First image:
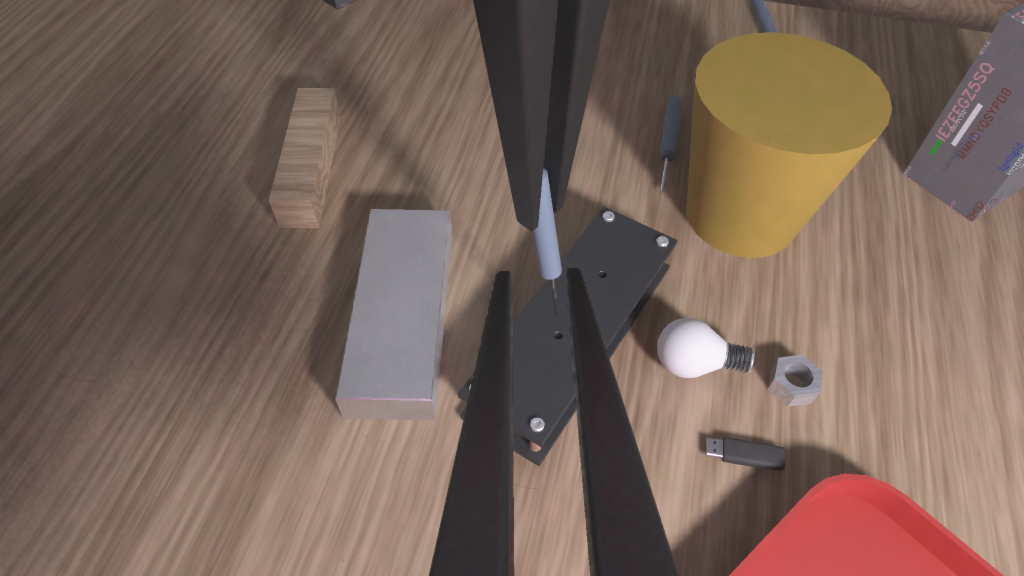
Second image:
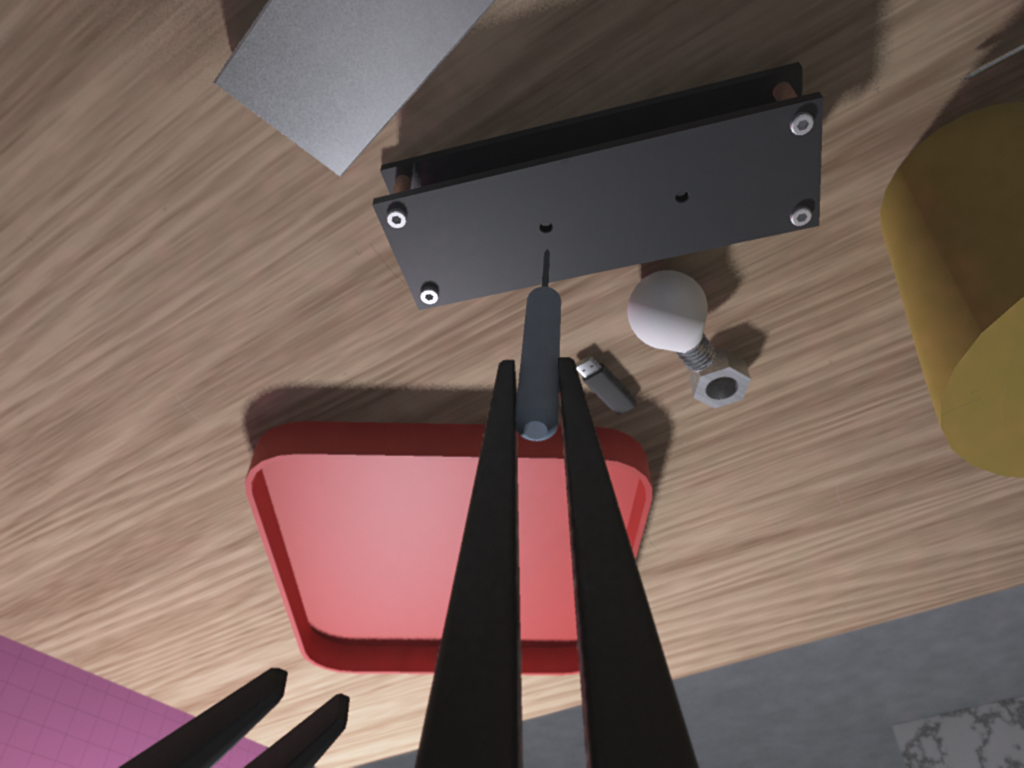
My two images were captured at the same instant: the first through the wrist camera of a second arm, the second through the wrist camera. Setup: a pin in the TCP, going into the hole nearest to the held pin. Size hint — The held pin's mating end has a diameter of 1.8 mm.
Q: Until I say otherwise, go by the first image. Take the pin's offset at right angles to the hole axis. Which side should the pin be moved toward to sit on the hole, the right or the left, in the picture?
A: right

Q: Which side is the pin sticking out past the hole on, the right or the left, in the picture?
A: left

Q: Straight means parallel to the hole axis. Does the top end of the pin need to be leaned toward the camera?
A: Yes

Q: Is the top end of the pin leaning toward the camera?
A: No

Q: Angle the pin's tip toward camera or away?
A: away

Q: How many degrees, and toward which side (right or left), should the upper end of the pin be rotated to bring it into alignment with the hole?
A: 9° to the right

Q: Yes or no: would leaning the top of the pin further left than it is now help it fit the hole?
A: no

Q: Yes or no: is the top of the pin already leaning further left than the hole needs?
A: yes
